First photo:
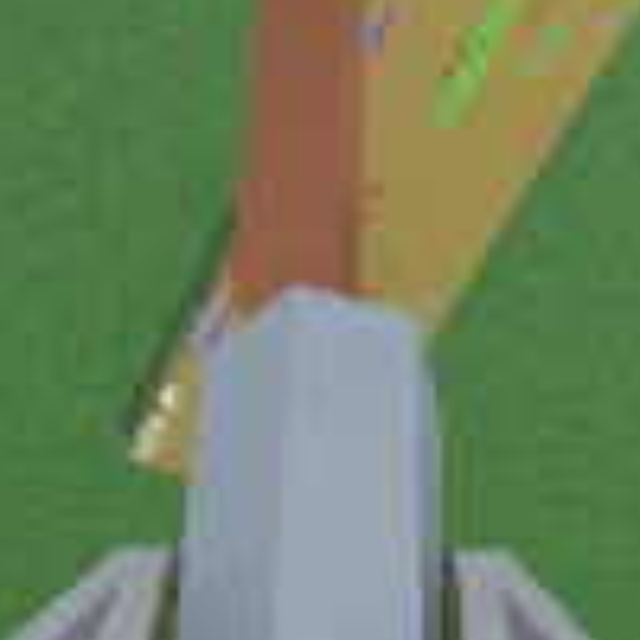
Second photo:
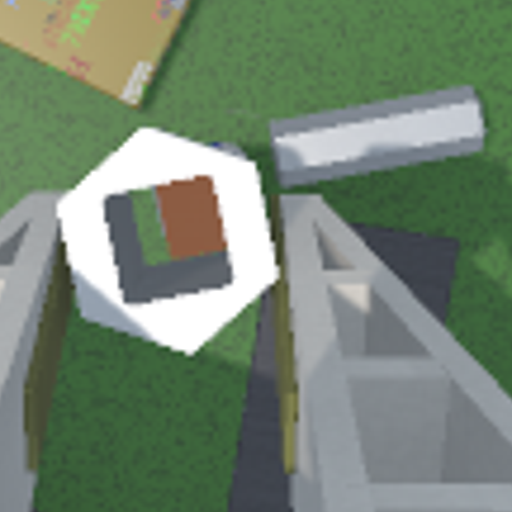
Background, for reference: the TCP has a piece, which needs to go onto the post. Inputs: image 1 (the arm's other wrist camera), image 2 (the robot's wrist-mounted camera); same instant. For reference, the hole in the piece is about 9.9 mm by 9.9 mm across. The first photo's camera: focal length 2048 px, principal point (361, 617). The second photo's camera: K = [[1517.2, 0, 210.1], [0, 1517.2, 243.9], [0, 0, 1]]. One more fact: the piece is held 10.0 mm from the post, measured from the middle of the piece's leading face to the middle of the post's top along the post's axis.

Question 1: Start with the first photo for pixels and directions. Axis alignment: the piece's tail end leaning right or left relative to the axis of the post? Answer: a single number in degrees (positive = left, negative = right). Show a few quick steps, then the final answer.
Leading end at (323, 382)
20 mm back along its center line: (317, 546)
If it were straight, that would be at (317, 547)
The difference has a component of 0.3 px left
At about 13.42 px/mm, that's 0.3 / 13.42 = 0.0 mm
Its tail end leans asin(0.0 / 20) = 0° that way
Answer: 0
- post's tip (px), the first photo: (296, 307)
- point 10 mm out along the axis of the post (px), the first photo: (292, 379)
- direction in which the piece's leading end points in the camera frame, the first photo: [0.01, -0.69, 0.72]
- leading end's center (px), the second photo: (178, 215)
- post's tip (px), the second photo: (201, 214)
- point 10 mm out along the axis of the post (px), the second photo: (200, 218)
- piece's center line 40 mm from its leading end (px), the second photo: (169, 238)
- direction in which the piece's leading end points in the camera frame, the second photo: [0.00, -0.07, 1.00]
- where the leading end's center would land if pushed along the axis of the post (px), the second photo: (180, 212)
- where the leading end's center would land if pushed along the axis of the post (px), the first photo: (326, 309)

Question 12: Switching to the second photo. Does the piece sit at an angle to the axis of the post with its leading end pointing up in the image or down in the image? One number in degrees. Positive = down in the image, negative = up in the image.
0
